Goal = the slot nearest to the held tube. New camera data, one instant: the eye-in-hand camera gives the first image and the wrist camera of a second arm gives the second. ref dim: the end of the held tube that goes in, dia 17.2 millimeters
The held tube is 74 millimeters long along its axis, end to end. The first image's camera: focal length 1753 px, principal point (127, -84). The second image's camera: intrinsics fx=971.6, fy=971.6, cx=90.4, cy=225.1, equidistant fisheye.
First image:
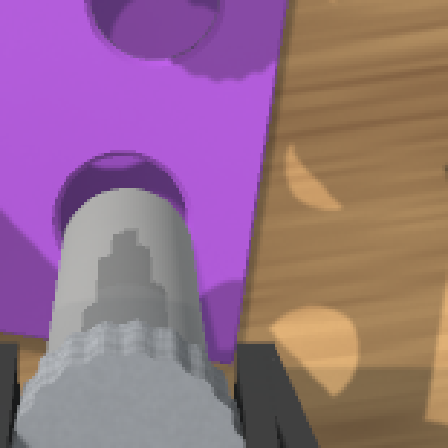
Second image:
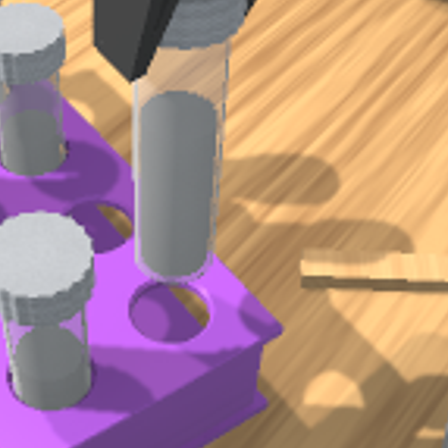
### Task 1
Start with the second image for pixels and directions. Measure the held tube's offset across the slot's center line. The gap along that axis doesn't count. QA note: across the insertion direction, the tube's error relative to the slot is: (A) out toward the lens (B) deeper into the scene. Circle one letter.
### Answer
B
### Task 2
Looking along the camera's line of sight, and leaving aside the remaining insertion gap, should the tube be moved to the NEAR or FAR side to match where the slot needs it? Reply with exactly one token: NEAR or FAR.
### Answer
NEAR
